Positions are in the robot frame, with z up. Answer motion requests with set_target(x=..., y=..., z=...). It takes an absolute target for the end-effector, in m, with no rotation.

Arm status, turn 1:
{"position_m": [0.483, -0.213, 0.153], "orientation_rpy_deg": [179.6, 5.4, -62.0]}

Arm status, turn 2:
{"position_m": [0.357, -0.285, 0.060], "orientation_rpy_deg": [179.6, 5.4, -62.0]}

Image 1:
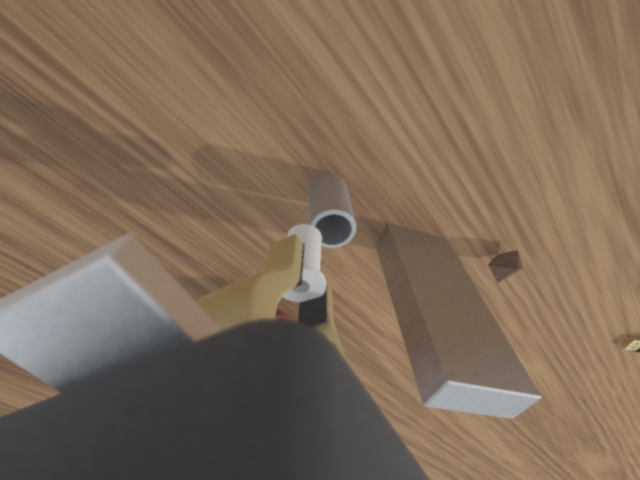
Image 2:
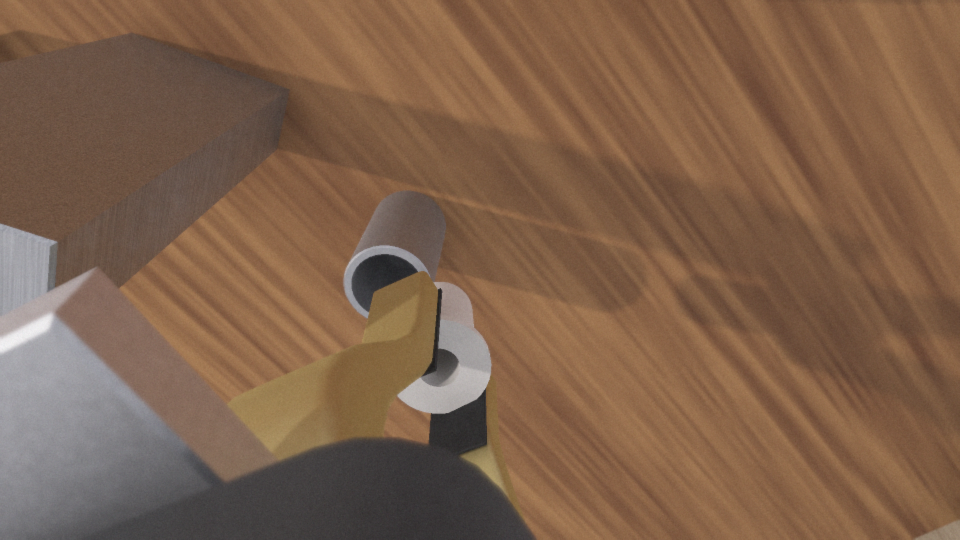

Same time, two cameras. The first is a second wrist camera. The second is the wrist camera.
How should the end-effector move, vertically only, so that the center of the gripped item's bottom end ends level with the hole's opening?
set_target(x=0.357, y=-0.285, z=0.053)
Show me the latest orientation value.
[179.6, 5.4, -62.0]
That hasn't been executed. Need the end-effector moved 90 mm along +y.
set_target(x=0.357, y=-0.195, z=0.060)
